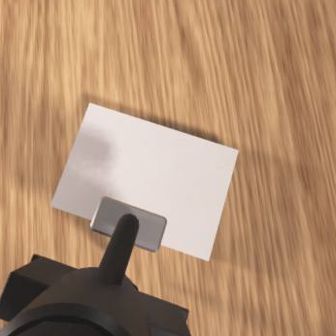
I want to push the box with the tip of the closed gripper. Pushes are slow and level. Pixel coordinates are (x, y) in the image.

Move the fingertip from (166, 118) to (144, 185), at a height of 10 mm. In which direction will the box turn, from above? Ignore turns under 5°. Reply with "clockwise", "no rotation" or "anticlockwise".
no rotation

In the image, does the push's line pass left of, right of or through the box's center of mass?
Through it

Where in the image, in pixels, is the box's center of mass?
(145, 179)
